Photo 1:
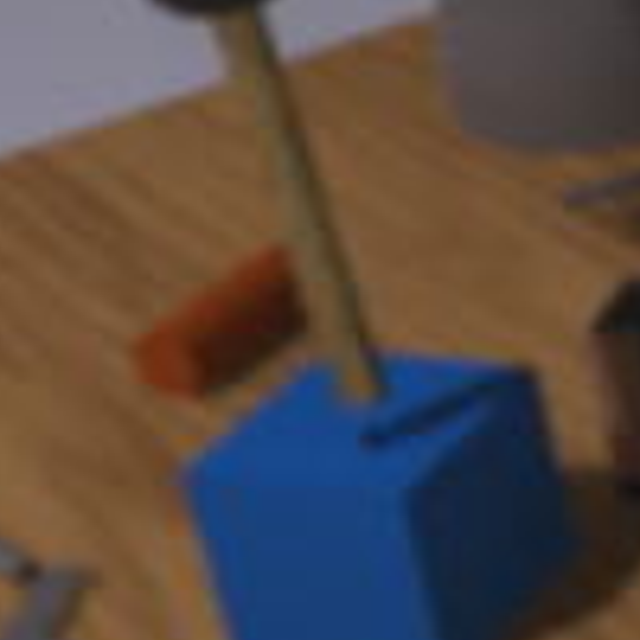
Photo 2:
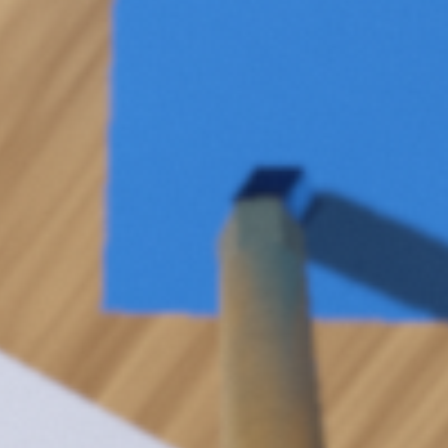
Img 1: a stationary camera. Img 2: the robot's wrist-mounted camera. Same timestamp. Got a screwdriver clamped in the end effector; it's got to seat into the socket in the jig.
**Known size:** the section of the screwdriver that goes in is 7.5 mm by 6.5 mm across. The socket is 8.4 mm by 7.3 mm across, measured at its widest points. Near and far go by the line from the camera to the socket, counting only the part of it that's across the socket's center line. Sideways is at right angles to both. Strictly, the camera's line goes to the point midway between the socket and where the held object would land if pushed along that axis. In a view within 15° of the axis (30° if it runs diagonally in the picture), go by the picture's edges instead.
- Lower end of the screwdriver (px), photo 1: (365, 401)
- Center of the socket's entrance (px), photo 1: (385, 436)
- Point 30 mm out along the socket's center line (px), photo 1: (340, 256)
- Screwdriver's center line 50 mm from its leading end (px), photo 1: (262, 91)
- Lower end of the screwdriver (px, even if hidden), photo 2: (260, 232)
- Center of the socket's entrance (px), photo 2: (277, 201)
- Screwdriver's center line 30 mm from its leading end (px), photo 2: (271, 409)
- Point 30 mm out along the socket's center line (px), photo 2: (292, 392)
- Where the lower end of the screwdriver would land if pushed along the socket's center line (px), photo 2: (257, 193)
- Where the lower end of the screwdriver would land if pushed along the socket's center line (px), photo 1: (375, 441)

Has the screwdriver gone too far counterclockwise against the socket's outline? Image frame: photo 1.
Yes

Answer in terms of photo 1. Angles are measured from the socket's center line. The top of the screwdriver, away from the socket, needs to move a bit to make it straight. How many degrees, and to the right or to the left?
4° to the right

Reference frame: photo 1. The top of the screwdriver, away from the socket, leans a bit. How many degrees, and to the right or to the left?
4° to the left

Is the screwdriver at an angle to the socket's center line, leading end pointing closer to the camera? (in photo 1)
Yes

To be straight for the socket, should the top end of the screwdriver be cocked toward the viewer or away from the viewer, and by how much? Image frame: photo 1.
Toward the viewer, 2°

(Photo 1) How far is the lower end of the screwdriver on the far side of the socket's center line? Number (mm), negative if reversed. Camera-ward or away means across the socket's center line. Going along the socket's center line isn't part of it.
-1.0
